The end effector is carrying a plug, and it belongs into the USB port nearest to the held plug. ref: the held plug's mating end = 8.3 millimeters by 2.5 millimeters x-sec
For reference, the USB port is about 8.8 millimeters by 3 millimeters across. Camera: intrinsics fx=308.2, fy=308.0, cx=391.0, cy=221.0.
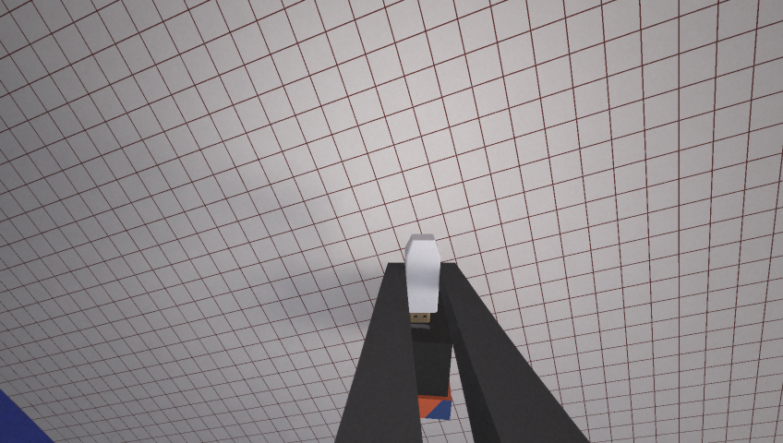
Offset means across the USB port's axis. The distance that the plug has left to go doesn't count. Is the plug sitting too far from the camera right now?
No
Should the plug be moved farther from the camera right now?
Yes
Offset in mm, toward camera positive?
2 mm
